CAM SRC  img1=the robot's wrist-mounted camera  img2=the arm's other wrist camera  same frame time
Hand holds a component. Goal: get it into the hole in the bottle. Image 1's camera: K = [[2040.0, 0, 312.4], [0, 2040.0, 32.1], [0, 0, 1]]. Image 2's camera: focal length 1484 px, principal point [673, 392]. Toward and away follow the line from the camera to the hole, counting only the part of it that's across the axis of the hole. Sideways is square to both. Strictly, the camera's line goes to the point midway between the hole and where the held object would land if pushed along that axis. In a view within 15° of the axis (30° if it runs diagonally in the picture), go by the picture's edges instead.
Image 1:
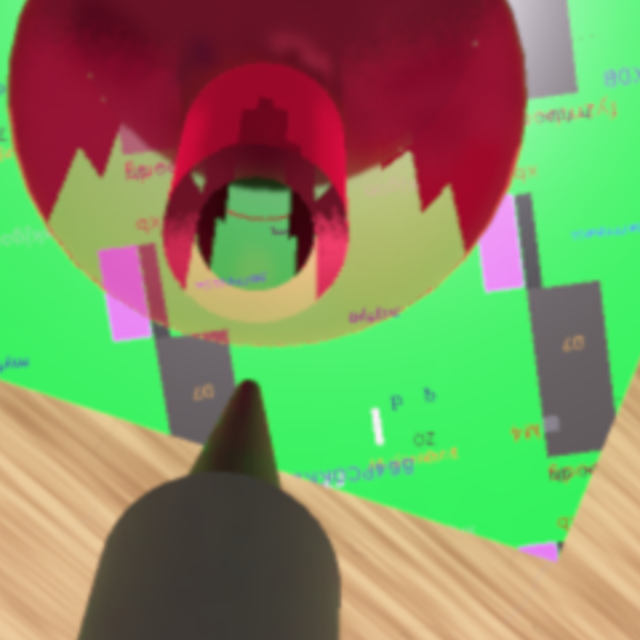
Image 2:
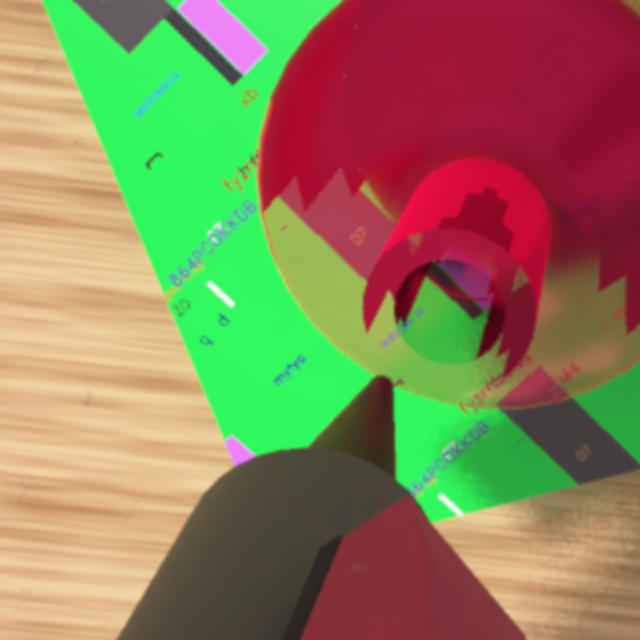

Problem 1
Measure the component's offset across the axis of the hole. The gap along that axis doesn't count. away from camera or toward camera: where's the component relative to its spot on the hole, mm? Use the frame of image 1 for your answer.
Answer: away from camera, 4.0 mm

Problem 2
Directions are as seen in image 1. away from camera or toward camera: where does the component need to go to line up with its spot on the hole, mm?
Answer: toward camera, 4.0 mm

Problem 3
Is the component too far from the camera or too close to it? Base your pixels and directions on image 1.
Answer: Too far from the camera, by 4.0 mm.

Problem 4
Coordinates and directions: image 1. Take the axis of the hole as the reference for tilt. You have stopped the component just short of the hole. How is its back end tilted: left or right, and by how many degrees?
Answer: Left, 2°

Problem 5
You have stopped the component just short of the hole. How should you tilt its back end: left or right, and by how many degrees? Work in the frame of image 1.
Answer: Right, 2°
